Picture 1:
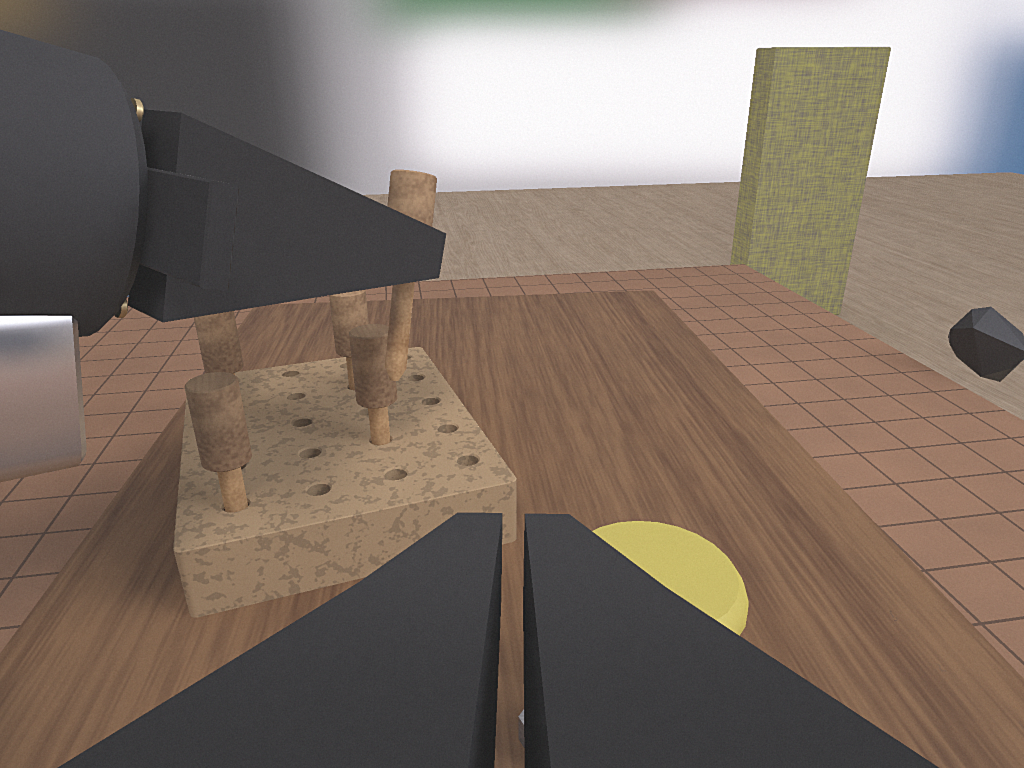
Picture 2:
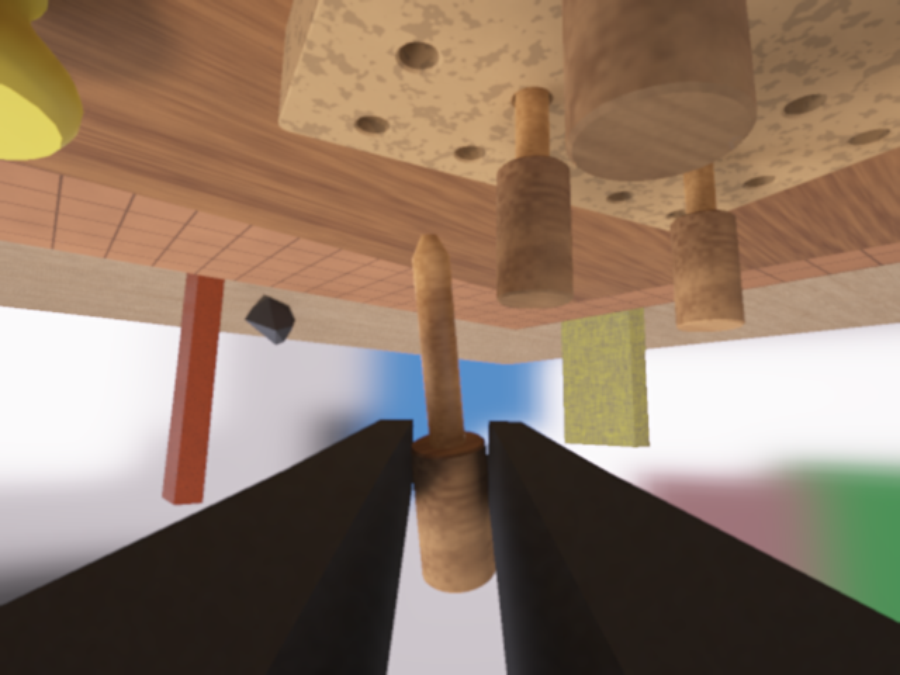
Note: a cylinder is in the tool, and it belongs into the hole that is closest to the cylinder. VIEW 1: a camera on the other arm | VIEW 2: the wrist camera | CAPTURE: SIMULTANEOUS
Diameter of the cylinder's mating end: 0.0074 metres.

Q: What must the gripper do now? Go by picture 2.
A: Tilt the cylinder's back end 7 deg left and 17 deg to the near side, pivoting on its tip. Move the cylinder 3 mm left and 5 mm to the near side. Then slide it straight in.
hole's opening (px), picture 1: (395, 473)
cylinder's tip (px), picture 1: (394, 380)
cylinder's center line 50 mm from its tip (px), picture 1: (408, 234)
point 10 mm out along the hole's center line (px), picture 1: (393, 449)
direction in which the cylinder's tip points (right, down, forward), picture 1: [-0.12, 0.98, 0.13]
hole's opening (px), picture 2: (418, 58)
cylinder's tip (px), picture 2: (428, 234)
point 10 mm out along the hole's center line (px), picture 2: (417, 104)
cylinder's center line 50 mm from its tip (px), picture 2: (451, 480)
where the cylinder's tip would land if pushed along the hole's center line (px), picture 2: (432, 75)
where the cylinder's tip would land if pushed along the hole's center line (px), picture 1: (401, 465)
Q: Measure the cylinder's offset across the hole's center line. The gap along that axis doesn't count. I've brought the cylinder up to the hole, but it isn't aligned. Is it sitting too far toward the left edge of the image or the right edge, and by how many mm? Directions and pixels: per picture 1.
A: The right edge, 2 mm
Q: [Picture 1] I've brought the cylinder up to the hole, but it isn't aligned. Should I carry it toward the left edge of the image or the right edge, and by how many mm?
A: The left edge, 2 mm
